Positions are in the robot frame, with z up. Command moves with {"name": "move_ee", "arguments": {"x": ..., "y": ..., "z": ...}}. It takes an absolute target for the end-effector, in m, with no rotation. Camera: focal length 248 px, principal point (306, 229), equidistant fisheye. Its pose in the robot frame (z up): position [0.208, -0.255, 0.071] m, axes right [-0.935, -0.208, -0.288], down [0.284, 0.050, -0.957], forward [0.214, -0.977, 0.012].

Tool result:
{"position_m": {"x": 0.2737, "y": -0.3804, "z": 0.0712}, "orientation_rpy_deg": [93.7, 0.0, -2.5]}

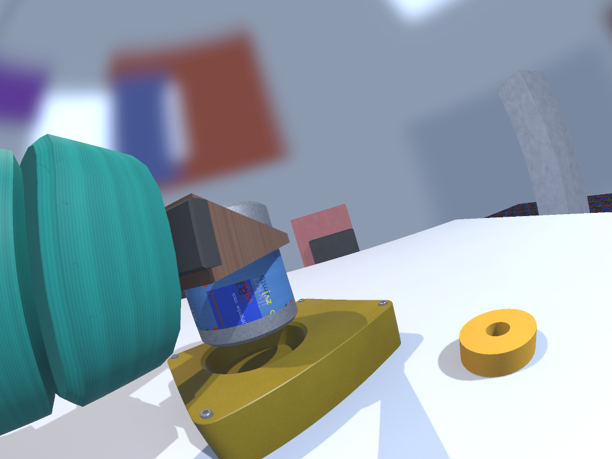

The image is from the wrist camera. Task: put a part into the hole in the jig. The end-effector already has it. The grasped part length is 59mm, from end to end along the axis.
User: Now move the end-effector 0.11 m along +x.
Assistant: {"name": "move_ee", "arguments": {"x": 0.3837, "y": -0.3804, "z": 0.0712}}
